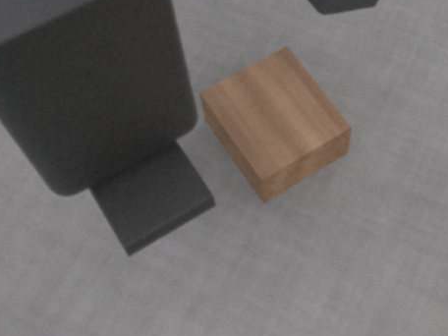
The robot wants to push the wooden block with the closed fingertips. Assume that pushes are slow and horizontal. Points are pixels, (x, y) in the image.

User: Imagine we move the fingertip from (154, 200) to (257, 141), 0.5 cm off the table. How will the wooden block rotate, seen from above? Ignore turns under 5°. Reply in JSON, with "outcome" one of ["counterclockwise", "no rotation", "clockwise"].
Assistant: {"outcome": "no rotation"}
